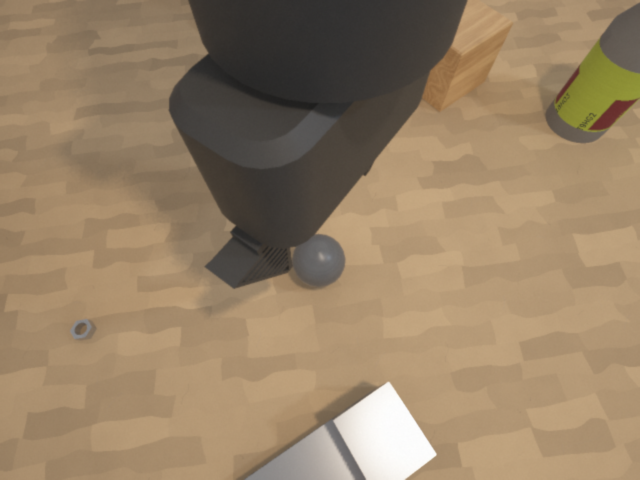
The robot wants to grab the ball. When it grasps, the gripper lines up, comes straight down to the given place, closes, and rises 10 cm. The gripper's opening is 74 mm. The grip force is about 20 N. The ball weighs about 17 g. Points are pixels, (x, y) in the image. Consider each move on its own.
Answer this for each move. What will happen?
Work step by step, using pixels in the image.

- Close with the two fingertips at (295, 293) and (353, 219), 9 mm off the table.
Way in: clear.
The fingers overlap it by 29 mm from their tips.
Width at the pads: 37 mm
Once gripped, the pads press on it head-on.
Weight: about 17 g
Center of mass: (318, 260), 1 mm horizontally from the middle of where it's gripped
The pads can hold that.
Answer: It's held firmly, and lifts cleanly.

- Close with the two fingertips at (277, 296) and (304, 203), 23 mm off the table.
Way in: clear.
The fingers overlap it by 4 mm from their tips.
They only catch its edge, so the first finger pushes it aside.
Answer: A finger catches its edge, and pushes it aside.

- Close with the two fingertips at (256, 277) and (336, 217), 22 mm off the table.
Way in: clear.
The fingers overlap it by 11 mm from their tips.
They meet a corner or a slope.
That's too steep for friction to hold.
Answer: It slips out as the fingers close.

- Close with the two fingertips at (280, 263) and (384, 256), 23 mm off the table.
Way in: clear.
The fingers overlap it by 15 mm from their tips.
Width at the pads: 36 mm
Once gripped, the pads press on it about 10° from head-on.
Weight: about 17 g
Center of mass: (318, 260), 2 mm horizontally from the middle of where it's gripped
The pads can hold that.
Answer: It's held firmly, and lifts cleanly.
